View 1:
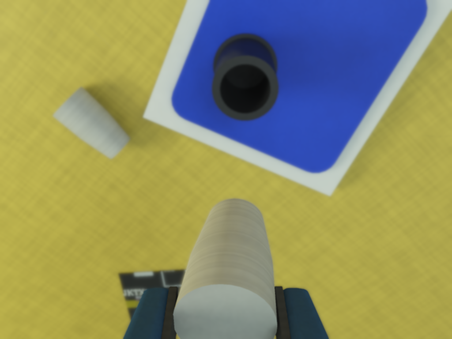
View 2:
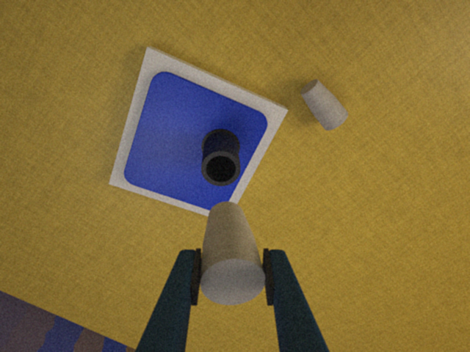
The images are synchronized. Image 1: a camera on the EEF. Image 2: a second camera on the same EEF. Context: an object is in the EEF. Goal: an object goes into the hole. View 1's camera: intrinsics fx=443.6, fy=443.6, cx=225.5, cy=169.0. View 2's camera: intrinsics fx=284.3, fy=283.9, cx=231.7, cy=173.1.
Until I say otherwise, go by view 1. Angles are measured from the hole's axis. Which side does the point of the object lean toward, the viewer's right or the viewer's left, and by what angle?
The viewer's right, 2.4°
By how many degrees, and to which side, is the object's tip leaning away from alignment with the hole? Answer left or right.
2.4 degrees, right
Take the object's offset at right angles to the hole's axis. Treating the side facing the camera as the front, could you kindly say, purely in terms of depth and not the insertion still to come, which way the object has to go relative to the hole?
Toward the front
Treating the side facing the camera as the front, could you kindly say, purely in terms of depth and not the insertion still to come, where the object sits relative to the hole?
Behind it
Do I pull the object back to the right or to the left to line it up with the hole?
right
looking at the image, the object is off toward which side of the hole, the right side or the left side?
the left side
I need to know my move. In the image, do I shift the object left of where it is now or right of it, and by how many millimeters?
Right of it, 2.3 mm
